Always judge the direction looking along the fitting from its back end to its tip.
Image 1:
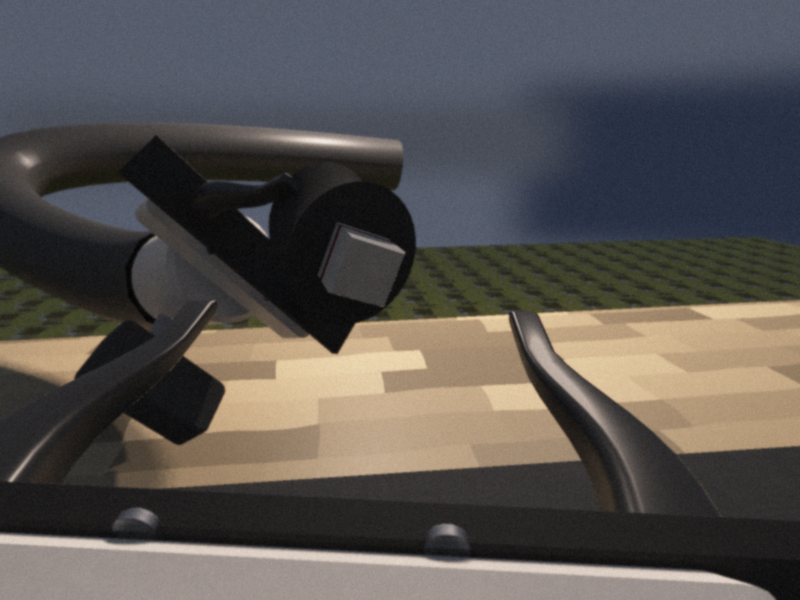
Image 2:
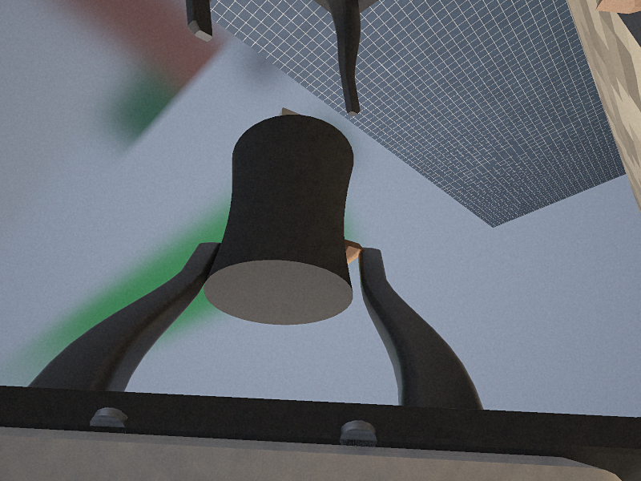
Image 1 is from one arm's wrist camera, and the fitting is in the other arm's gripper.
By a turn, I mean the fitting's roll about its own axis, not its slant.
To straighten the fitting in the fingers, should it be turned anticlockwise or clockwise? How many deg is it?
27° anticlockwise
